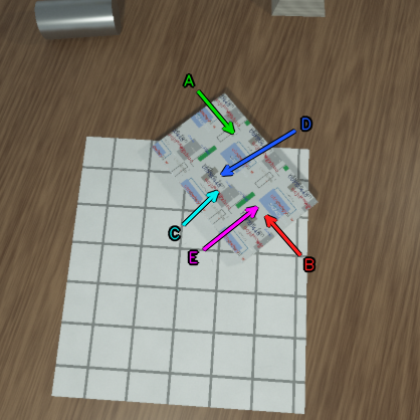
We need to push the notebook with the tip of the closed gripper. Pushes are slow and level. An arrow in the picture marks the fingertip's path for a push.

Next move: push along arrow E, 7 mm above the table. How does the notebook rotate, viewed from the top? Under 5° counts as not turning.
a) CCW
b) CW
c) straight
a

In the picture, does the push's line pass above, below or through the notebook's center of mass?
Below it

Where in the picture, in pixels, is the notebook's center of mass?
[233, 175]

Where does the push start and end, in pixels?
From [204, 249] to [255, 208]
